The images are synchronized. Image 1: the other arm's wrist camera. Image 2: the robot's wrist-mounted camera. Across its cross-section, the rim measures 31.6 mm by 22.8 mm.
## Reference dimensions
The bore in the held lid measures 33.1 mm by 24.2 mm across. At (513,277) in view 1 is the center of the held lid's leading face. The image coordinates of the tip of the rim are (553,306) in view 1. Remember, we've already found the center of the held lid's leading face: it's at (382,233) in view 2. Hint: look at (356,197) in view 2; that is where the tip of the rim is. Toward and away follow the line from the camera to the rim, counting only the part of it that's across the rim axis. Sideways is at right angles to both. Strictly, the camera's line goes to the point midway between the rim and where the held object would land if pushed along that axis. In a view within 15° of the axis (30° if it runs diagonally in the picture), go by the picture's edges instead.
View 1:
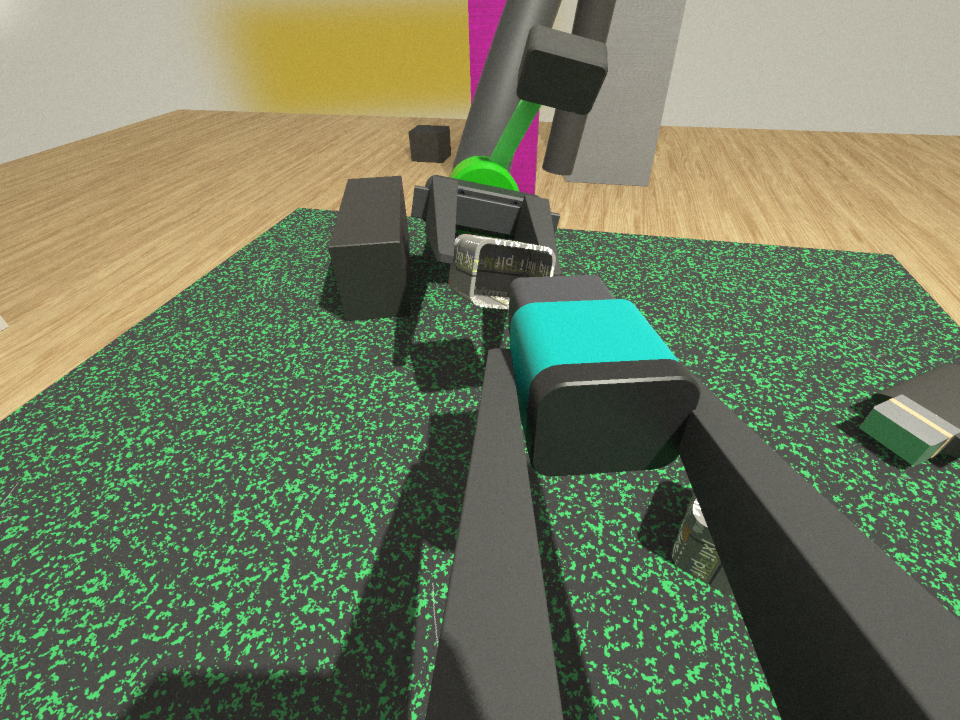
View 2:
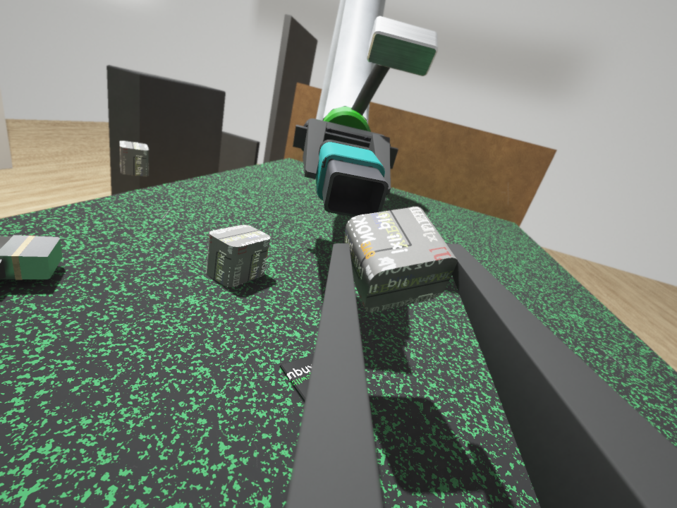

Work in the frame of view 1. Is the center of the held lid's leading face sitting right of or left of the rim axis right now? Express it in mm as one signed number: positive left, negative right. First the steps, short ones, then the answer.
Leading end at (513,277), rim at (553,306)
Gap along the axis ≈ 33.7 mm
Pushed straight on, it lands at (528,316)
Its miss has a component of 27.3 px left
Scale that way ≈ 2.88 px/mm
Offset = 27.3 / 2.88 = 9.5 mm
Answer: 9.5
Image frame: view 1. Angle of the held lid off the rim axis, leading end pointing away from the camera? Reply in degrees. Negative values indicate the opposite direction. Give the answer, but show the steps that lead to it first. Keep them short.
Leading end at (513,277)
30 mm back along its center line: (488,268)
If it were straight, that would be at (504,250)
The difference has a component of 7.3 px away from the camera
At about 2.0 px/mm, that's 7.3 / 2.0 = 3.6 mm
Its tail end leans asin(3.6 / 30) = 7° that way, so its leading end points toward the camera
Answer: -7
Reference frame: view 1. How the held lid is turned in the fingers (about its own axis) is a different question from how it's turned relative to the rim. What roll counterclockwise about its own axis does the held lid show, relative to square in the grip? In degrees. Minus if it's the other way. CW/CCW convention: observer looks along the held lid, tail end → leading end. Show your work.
Across its leading end, its midline runs from (508,310) to (519,243)
Square in the fingers, that would run from (507,309) to (520,243)
So it's rolled about 2° clockwise
Answer: -2
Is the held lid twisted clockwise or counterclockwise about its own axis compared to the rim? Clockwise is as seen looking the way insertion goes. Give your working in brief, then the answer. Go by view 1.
Across its leading end, its midline runs from (508,310) to (519,243)
Matched to the rim, that would run from (514,309) to (512,242)
So it's rolled about 12° counterclockwise
Answer: counterclockwise
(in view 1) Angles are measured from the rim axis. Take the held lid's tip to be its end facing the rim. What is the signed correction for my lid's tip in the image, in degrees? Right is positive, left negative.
-20°
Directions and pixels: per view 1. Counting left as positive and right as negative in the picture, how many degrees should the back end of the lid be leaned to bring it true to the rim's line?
-20°
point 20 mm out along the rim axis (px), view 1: (542,282)
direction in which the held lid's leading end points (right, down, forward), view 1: [0.34, 0.30, -0.89]
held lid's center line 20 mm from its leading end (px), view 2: (399,266)
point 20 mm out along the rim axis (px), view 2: (361,211)
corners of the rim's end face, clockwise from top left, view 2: (331,170), (390,182), (378,221), (322,211)
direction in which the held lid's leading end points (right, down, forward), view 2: [-0.28, -0.72, 0.64]
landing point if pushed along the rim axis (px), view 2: (370,205)
